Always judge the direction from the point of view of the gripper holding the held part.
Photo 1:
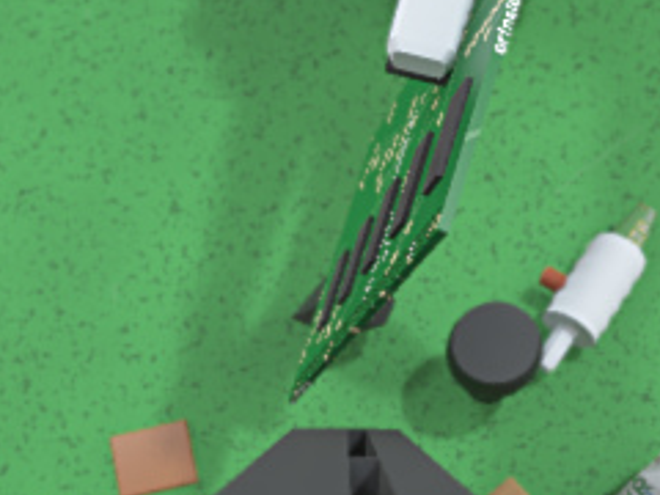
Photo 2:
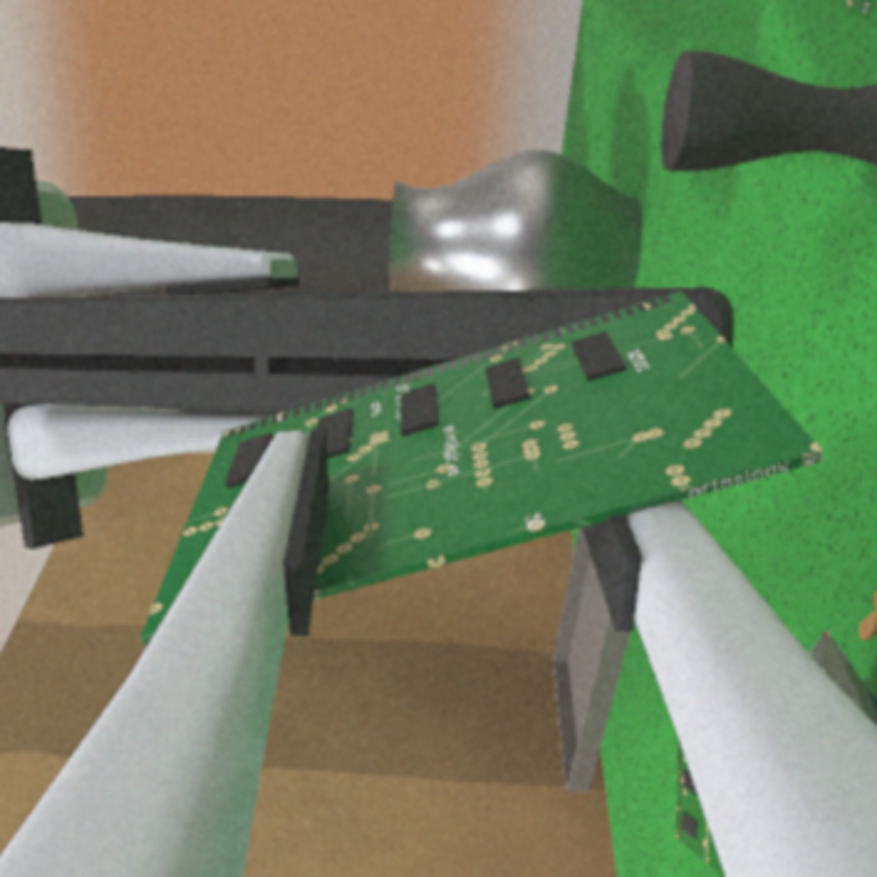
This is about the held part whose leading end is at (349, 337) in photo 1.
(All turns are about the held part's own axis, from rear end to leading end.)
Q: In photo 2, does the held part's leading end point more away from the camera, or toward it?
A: Away
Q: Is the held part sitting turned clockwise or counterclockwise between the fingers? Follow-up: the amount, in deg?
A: 17 deg counterclockwise
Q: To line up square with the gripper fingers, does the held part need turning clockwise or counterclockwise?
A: Clockwise
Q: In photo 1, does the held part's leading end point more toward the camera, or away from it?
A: Toward
